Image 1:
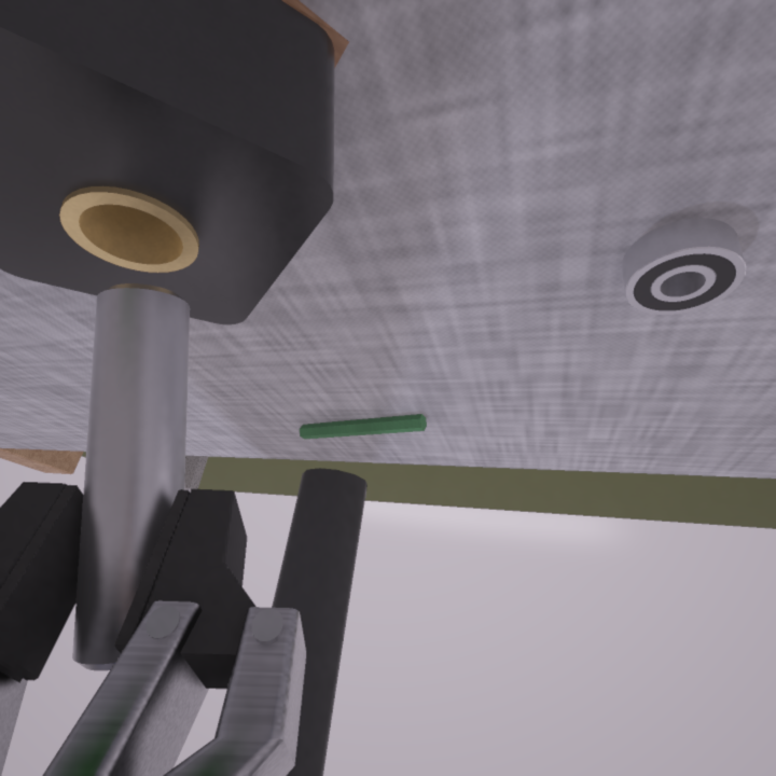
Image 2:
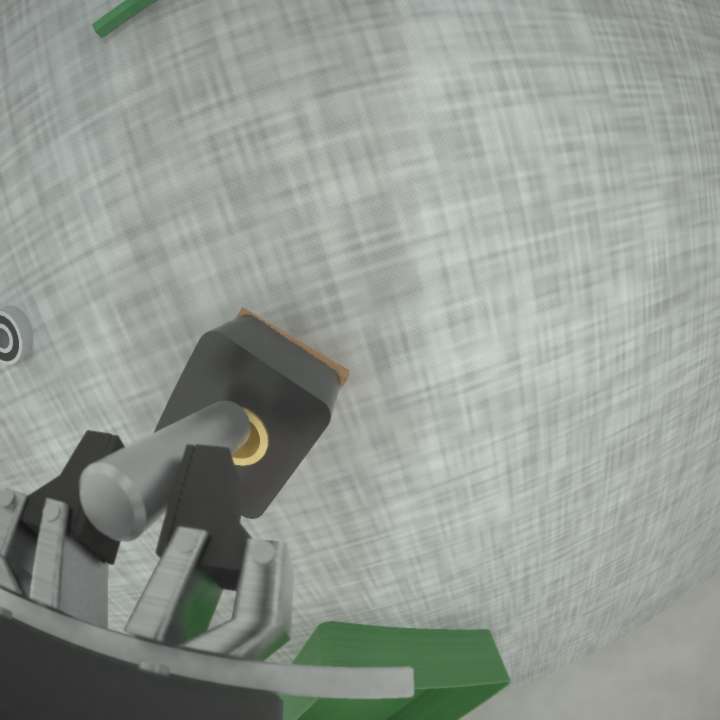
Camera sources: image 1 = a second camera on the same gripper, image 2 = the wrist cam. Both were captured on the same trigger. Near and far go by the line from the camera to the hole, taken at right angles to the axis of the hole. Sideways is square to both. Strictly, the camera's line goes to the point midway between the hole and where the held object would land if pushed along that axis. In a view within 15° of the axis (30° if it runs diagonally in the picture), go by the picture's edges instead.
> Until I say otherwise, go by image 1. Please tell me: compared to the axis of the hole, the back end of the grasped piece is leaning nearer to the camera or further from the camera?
Further

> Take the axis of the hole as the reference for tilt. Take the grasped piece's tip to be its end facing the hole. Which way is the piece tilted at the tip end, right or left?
Left

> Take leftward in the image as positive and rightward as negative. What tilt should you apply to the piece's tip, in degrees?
-5.8°

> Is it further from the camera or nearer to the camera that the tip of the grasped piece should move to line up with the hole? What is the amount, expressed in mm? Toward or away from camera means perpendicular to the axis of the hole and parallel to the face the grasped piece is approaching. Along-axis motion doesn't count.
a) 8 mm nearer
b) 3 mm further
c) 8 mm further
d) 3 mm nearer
a

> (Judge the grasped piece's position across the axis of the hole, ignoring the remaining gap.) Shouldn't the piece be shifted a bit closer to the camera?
Yes
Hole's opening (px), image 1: (133, 237)
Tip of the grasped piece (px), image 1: (145, 296)
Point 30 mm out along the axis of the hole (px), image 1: (107, 374)
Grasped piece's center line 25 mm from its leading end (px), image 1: (140, 411)
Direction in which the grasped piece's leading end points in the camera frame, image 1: [-0.05, -0.98, 0.18]
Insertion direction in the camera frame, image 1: [-0.03, -0.94, 0.34]
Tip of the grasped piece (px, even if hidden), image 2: (228, 424)
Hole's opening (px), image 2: (236, 437)
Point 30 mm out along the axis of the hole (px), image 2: (207, 477)
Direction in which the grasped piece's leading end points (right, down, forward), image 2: [0.06, -0.09, 0.99]
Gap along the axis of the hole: 8 mm
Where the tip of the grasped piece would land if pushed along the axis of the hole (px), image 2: (236, 415)
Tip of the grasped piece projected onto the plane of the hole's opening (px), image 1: (151, 264)

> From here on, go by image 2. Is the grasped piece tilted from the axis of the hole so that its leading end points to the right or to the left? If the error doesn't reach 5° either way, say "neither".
Right

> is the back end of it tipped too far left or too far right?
left
